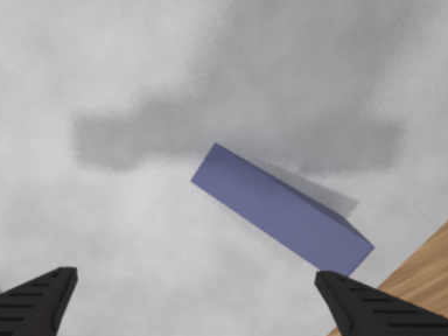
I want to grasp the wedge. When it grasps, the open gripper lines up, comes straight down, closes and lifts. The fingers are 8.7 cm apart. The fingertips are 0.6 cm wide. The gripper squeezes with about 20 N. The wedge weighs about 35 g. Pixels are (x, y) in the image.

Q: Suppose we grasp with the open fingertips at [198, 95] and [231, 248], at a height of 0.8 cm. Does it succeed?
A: No.
